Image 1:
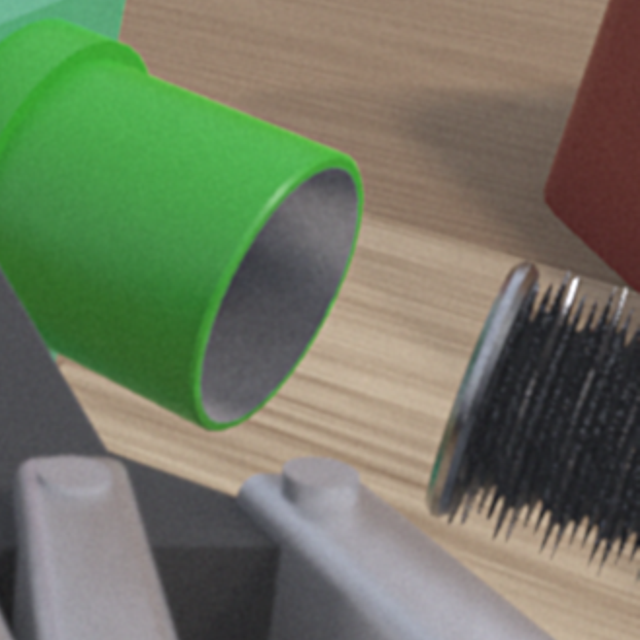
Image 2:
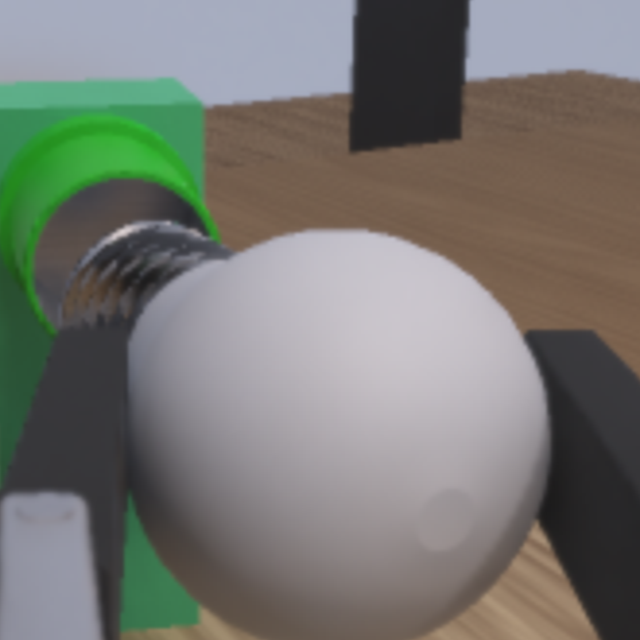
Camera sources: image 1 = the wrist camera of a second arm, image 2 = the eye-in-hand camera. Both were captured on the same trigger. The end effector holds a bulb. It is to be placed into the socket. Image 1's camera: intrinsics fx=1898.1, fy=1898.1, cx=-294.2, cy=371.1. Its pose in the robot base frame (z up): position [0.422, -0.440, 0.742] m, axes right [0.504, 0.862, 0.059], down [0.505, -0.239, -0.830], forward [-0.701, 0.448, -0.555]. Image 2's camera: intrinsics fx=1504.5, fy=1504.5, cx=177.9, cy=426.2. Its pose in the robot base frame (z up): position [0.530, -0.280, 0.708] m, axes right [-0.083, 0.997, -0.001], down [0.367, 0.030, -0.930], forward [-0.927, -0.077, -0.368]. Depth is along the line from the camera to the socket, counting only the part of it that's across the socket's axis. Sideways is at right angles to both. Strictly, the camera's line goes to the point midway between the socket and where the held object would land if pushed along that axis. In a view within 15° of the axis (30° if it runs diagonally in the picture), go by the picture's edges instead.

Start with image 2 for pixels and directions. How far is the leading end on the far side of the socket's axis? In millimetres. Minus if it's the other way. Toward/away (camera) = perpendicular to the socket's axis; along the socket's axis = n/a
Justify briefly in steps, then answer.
Image 2: leading end at (145,309), socket at (124,269)
Image 1: leading end at (470,386), socket at (281,297)
Let g be the gap along the axis, d the offset away from image 2's camera, and s the offset to the right in image 2
s ≈ -0.1 mm
In image 2 it looks 6.2 mm out along the axis: 0.3 g + 0.95 d = 6.2
In image 1 it looks 18.8 mm out along the axis: 0.94 g + 0.29 d + 0.19 s = 18.8
Solving: g = 20.0 mm, d = 0.2 mm
Answer: 0.2
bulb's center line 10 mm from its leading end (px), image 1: (583,423)
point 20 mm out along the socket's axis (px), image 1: (471,385)
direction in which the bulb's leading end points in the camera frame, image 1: [-0.84, -0.32, 0.43]
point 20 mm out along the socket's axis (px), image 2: (145,308)
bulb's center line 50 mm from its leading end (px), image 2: (315,428)
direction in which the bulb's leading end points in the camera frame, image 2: [-0.38, -0.32, 0.87]
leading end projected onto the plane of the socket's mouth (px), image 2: (124,270)
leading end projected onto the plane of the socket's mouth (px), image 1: (280,299)
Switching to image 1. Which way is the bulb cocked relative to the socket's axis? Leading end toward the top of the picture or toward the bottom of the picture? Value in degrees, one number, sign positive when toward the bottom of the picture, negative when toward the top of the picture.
7
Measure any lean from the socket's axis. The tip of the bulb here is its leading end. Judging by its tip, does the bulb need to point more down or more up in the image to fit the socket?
up
